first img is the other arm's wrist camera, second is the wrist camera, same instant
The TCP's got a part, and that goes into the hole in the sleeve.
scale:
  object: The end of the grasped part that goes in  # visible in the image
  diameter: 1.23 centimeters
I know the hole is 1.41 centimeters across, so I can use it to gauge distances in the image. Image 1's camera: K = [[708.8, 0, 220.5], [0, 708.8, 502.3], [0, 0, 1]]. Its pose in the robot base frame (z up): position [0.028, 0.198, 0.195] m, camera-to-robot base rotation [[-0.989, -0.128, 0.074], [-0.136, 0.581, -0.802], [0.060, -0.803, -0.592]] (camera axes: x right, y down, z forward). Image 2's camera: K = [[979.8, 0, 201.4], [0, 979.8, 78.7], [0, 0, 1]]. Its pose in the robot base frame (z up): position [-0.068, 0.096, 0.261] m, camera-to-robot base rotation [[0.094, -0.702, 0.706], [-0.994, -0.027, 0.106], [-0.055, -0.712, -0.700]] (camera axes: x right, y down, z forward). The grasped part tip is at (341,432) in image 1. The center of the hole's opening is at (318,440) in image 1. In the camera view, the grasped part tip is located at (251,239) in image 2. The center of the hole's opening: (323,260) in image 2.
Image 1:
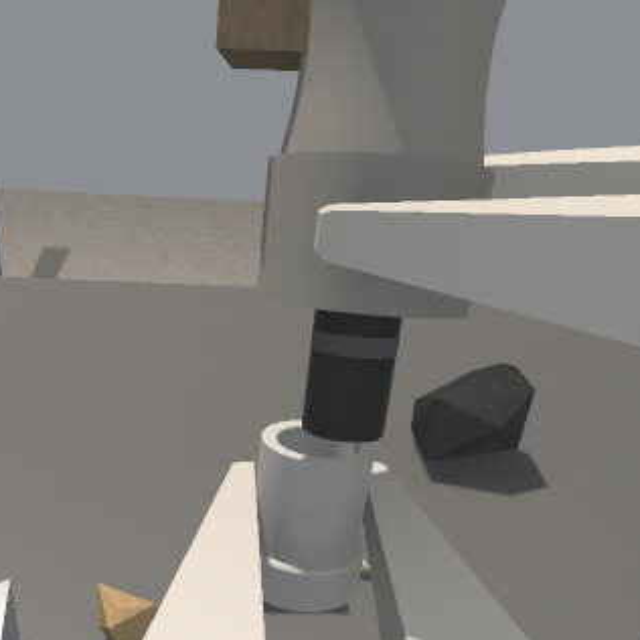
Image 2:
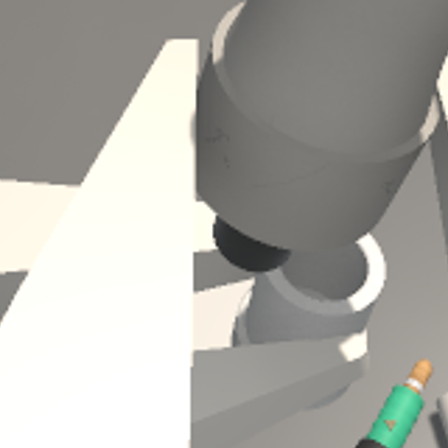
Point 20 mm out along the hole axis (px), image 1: (335,322)
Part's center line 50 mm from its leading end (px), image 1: (395,46)
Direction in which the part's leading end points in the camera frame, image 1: [-0.08, 0.94, 0.35]
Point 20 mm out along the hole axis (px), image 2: (351,179)
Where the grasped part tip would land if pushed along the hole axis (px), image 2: (245,264)
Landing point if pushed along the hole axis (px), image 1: (335,471)

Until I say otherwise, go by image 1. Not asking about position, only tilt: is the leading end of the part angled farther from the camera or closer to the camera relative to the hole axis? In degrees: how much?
Closer, 7°

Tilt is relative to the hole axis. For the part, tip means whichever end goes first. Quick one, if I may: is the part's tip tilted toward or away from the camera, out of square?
Toward

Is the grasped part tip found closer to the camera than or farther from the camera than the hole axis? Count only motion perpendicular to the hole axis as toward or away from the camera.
Closer

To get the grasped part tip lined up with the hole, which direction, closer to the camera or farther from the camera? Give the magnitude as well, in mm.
Farther, 11.9 mm

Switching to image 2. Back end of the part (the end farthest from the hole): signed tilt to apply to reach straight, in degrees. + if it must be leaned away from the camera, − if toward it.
-2°

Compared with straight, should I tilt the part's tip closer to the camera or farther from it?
Farther from the camera.
